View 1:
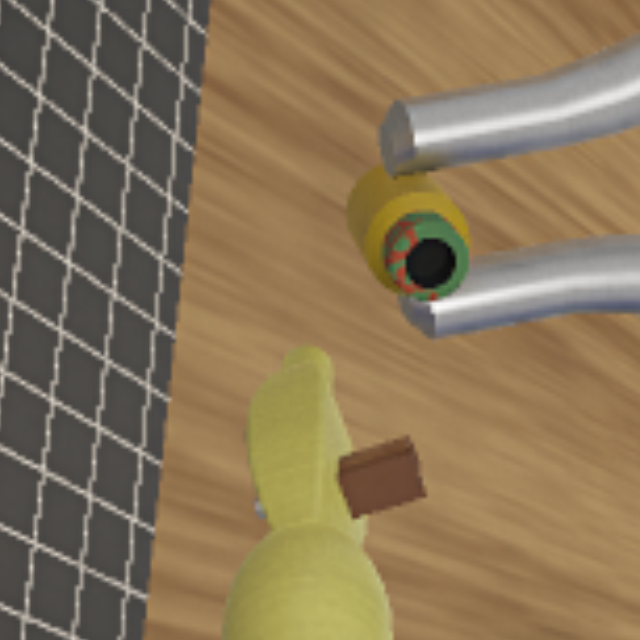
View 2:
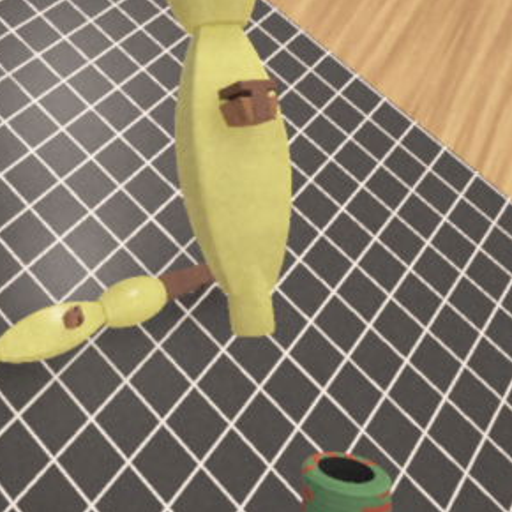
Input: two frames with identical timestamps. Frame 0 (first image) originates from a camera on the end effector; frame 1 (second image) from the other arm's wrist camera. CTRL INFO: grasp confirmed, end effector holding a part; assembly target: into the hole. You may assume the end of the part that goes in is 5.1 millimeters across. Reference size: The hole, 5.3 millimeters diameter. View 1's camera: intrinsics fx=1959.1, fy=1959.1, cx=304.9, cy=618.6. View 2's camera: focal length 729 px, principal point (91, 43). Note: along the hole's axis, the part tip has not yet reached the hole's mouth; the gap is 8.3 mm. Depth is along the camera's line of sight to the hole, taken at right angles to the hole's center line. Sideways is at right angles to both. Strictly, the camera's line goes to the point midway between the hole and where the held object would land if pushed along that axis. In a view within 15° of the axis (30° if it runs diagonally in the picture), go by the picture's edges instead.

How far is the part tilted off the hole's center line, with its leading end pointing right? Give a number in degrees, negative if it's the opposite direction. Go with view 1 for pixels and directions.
9.8

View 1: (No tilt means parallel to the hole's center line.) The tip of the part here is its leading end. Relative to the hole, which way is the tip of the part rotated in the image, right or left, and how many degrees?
Right, 9.8 degrees

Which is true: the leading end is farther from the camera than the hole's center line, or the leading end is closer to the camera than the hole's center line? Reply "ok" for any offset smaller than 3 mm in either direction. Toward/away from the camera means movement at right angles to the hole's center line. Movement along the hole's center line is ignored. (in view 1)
ok

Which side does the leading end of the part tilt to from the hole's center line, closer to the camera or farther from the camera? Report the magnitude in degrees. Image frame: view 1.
closer, 3.7°

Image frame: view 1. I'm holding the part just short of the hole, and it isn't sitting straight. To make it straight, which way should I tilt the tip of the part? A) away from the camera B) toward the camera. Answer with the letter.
A
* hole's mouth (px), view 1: (430, 263)
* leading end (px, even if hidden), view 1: (306, 366)
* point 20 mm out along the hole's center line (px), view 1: (469, 319)
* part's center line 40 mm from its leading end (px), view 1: (307, 580)
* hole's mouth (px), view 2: (345, 469)
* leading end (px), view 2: (253, 333)
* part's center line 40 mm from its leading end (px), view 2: (213, 7)
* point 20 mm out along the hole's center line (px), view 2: (347, 258)
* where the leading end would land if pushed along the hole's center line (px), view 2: (252, 406)
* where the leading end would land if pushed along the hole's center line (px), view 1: (296, 342)

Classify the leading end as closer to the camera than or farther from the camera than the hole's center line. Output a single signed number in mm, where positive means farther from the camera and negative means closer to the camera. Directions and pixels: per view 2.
12

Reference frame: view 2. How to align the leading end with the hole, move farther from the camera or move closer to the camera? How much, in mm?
closer, 12 mm
